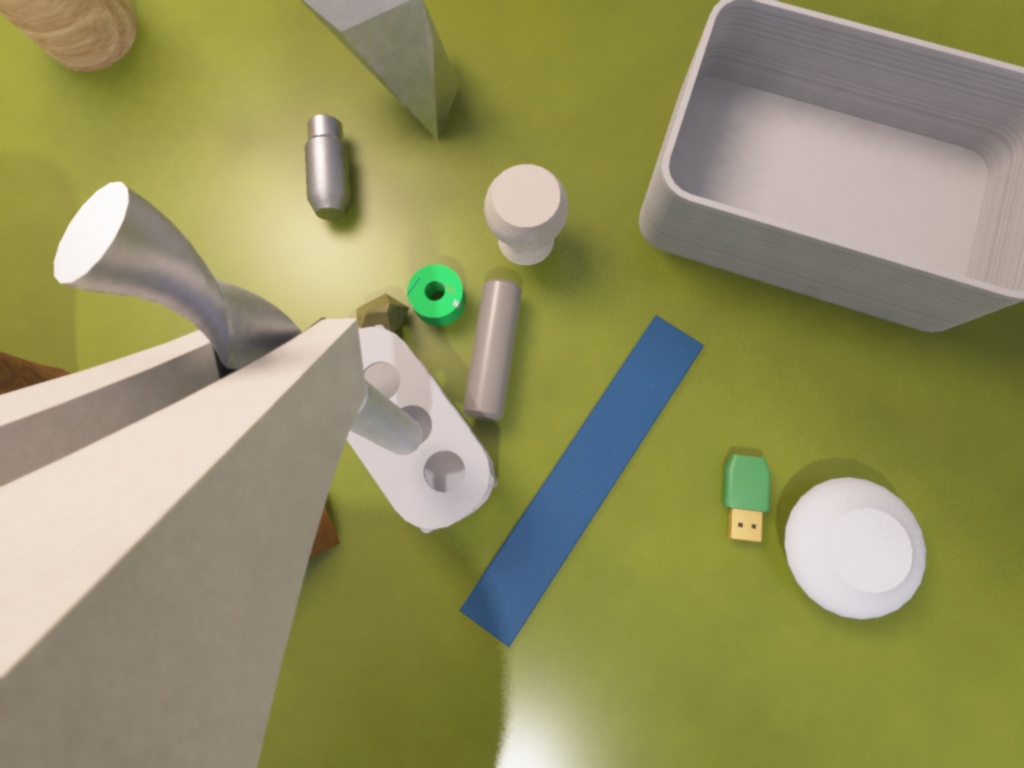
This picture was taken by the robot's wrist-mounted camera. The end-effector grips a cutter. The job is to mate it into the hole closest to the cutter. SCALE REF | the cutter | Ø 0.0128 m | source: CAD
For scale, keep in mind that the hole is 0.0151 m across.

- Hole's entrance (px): (411, 425)
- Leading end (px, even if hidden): (404, 436)
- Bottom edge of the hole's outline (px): (411, 446)
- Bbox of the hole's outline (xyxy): [391, 405, 432, 446]
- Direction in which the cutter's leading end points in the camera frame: [0.07, 0.25, 0.96]
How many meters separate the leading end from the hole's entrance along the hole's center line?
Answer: Can't tell exactly from nearly end-on: probably 0.0130 to 0.0350 m. A look from the side would help.
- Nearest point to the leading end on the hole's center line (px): (401, 420)
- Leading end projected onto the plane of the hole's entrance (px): (414, 440)
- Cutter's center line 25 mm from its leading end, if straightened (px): (386, 429)
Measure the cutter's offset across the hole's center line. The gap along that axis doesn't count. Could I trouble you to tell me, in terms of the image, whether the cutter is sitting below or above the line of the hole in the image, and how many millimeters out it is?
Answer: Below, 5.6 mm
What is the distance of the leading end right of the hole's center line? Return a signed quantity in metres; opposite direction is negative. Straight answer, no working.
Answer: 0.0013
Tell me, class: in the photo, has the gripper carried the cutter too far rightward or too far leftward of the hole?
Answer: It has carried it too far rightward.
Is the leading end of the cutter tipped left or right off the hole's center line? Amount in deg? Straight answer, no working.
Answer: 3° right
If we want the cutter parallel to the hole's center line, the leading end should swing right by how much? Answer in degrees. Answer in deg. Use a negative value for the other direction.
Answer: -3
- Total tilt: 5°
